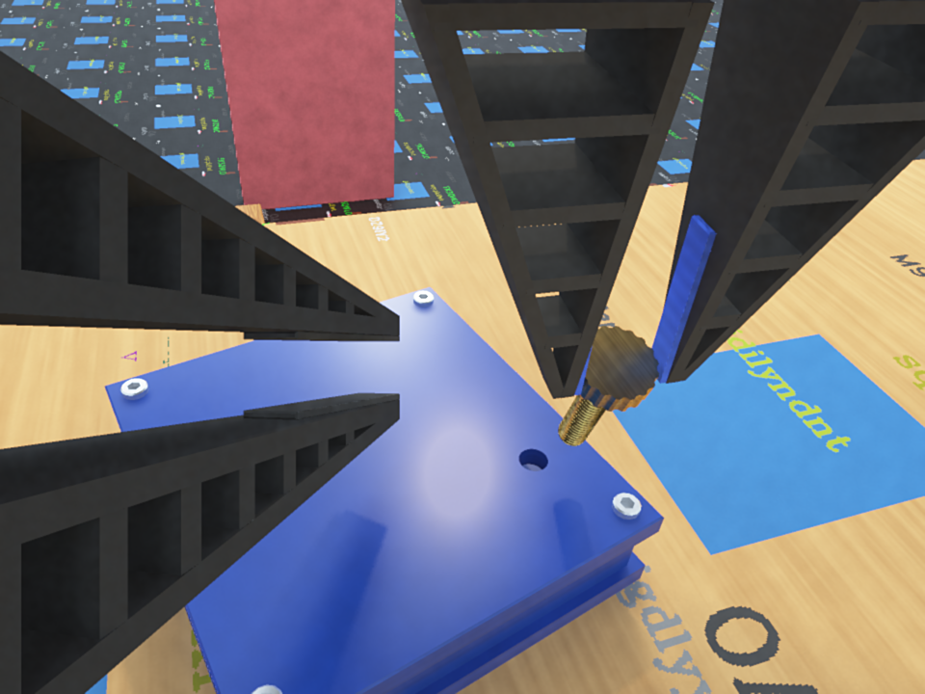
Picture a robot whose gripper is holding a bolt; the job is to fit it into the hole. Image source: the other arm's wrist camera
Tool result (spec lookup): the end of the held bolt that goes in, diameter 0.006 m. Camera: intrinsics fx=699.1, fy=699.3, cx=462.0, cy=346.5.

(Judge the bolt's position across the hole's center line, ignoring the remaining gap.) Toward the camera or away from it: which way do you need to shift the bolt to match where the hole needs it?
Away

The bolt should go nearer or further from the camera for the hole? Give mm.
Further, 0.8 mm.

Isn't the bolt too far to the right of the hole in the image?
Yes

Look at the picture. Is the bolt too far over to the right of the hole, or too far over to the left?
right

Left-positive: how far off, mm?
-6.5 mm

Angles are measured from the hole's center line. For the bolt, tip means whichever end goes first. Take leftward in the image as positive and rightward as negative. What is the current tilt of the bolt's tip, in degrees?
9°

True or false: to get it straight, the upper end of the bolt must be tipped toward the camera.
False

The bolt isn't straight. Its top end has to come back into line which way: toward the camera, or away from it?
away

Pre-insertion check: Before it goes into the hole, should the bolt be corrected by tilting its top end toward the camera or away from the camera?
Its top end should be tilted 17° away from the camera.
